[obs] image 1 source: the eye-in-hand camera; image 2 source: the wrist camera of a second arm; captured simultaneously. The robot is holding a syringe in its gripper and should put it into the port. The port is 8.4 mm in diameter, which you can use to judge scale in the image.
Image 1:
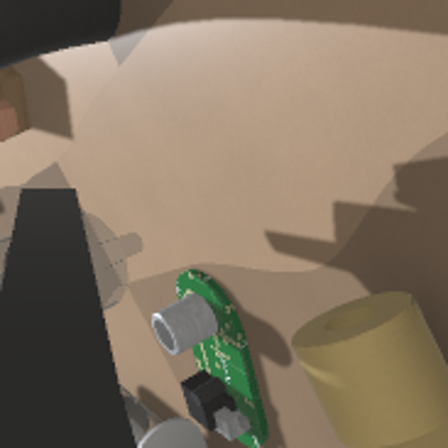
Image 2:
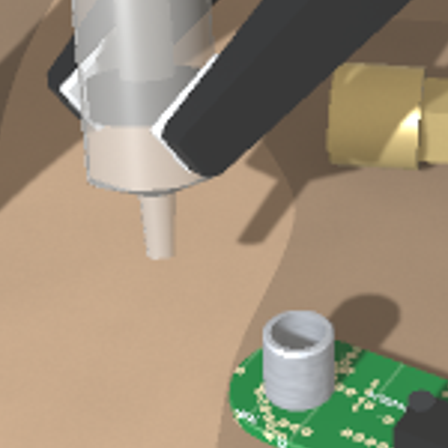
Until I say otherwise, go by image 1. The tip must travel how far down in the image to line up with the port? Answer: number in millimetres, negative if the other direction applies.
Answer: 21
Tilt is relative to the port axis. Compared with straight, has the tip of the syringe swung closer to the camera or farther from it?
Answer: farther
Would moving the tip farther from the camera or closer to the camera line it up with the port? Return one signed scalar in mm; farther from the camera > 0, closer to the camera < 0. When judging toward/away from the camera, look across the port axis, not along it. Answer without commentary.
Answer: 18
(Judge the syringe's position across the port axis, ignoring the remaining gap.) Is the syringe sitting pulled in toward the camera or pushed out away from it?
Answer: Pulled in toward the camera, 18 mm.
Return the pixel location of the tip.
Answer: [135, 242]
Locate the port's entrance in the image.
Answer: [164, 335]
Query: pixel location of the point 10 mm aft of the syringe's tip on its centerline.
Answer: [103, 255]
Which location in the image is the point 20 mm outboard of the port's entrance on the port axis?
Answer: [92, 375]
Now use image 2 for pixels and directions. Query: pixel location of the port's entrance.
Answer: [298, 331]
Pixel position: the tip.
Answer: [161, 255]
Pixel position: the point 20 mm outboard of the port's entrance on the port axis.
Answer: [296, 228]
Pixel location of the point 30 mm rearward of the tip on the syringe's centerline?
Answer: [147, 71]
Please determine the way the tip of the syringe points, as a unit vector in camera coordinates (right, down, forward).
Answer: [0.02, 0.98, 0.22]
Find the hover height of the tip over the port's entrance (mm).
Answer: 2 mm
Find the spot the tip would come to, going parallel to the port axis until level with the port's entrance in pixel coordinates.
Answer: [161, 263]
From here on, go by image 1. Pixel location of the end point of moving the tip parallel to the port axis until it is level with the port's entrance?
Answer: [142, 238]
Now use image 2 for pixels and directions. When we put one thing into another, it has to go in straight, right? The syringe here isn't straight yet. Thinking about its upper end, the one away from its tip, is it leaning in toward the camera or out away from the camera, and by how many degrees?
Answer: Out away from the camera, 22 degrees.
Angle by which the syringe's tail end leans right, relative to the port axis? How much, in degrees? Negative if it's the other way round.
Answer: -1
